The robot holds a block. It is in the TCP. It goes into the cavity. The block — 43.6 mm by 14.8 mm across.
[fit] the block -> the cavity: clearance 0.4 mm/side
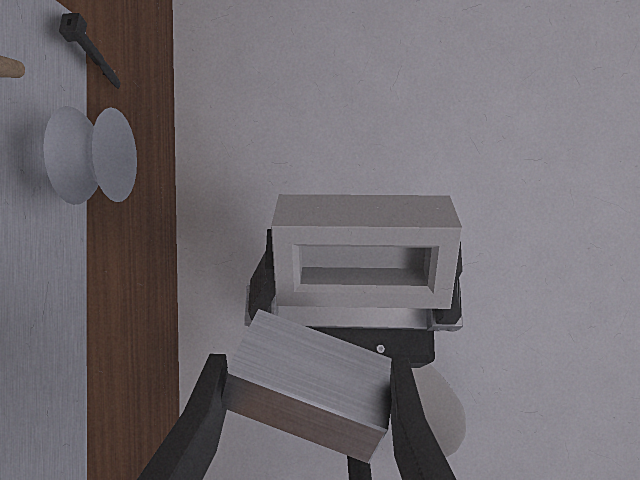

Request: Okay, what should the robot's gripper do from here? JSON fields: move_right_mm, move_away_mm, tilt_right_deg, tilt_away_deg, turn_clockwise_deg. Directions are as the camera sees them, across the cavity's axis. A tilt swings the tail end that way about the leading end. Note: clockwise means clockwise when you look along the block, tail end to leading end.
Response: {"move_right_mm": 13.7, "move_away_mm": -10.3, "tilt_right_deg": 10, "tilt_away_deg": 1, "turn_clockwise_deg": -17}
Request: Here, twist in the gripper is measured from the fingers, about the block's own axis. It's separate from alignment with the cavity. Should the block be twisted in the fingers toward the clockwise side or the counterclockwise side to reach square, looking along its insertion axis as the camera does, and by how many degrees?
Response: the counterclockwise side, 17 degrees
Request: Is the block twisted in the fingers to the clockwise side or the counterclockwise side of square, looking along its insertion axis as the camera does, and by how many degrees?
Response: the clockwise side, 17 degrees
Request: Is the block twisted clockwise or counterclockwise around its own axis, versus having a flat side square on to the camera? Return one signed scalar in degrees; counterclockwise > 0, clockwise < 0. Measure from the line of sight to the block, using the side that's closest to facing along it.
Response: -3
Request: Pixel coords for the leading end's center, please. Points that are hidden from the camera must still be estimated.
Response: [321, 350]
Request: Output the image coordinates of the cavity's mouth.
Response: [364, 269]
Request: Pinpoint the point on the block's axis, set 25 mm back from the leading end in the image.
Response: [300, 414]
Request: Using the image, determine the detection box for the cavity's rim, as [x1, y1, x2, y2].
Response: [298, 249, 432, 289]
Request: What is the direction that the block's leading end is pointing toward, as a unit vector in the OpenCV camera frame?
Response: [0.21, -0.49, 0.84]
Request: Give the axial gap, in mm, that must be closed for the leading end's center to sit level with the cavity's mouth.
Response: 28.7 mm
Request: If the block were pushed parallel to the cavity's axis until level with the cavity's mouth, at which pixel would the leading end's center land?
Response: [324, 293]
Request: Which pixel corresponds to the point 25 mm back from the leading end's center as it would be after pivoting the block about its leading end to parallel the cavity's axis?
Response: [317, 416]
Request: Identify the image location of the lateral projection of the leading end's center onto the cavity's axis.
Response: [367, 324]
